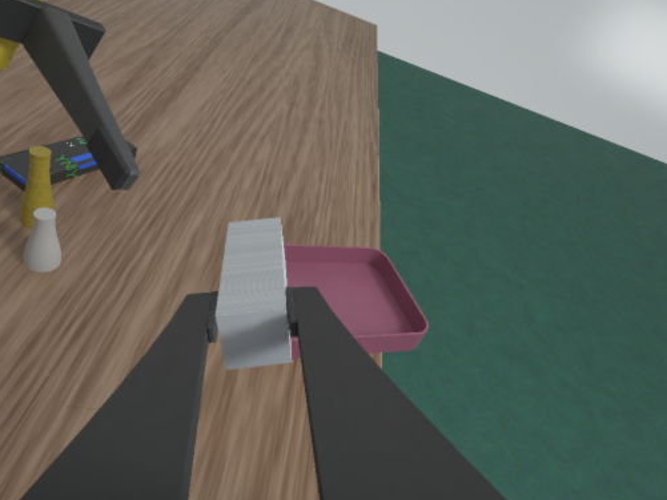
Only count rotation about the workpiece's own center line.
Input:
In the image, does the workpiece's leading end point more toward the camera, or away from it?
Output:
Away
